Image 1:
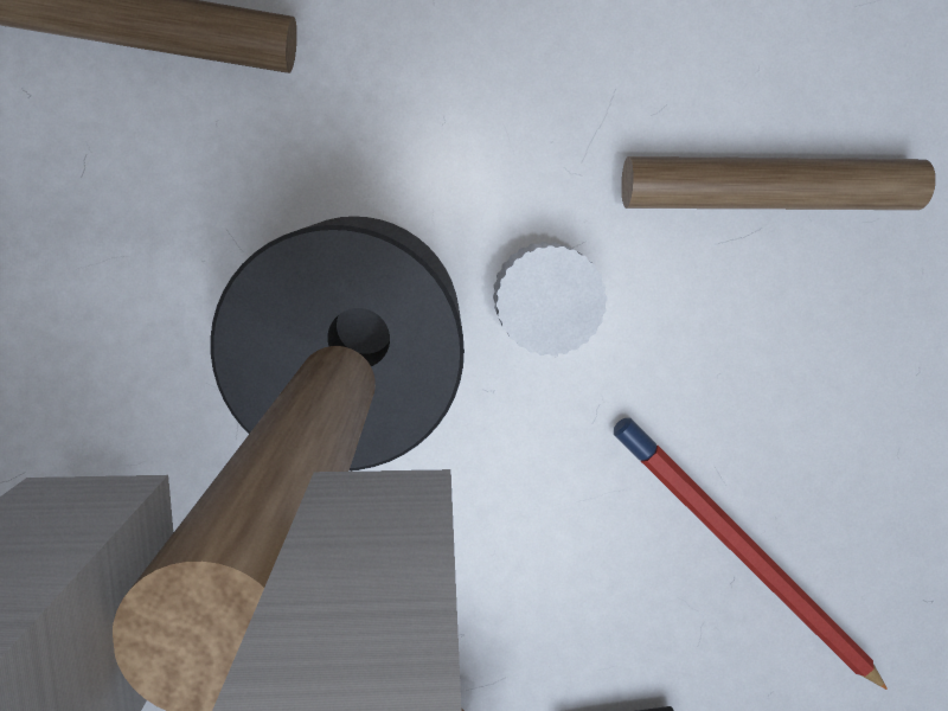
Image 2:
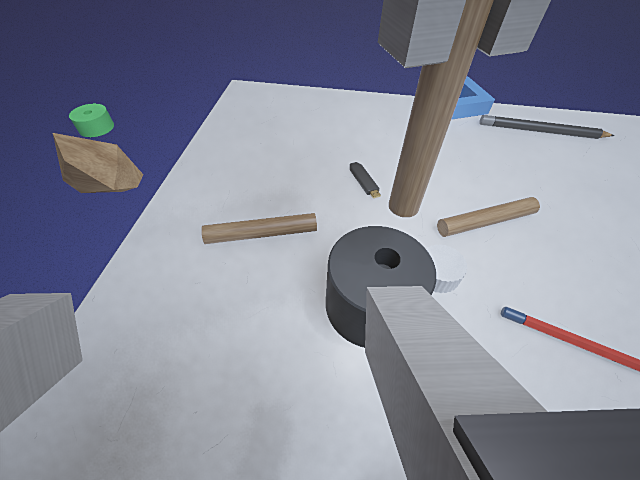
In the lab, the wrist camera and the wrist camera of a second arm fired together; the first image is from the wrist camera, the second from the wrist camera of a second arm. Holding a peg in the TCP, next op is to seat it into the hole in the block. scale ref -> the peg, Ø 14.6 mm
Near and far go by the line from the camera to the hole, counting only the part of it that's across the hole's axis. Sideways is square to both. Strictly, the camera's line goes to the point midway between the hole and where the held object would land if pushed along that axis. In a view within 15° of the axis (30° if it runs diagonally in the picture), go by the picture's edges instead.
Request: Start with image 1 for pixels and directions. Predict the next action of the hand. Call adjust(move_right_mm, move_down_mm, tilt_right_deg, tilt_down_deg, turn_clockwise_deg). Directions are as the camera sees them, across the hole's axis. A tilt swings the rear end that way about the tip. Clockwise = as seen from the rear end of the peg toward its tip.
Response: adjust(-0.1, -0.2, 0, 0, 0)
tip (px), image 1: (336, 383)
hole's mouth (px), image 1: (358, 338)
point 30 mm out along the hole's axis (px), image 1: (344, 367)
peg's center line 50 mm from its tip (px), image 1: (285, 480)
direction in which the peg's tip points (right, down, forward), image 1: [-0.04, -0.21, 0.98]
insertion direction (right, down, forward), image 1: [-0.05, -0.21, 0.98]
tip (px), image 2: (403, 206)
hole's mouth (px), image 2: (387, 258)
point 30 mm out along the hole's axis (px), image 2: (398, 223)
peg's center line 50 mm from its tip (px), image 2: (433, 107)
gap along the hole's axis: 42.6 mm
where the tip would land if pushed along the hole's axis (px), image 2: (387, 258)
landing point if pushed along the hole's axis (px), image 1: (359, 339)

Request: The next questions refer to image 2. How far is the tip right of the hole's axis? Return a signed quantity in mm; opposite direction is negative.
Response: 0.2
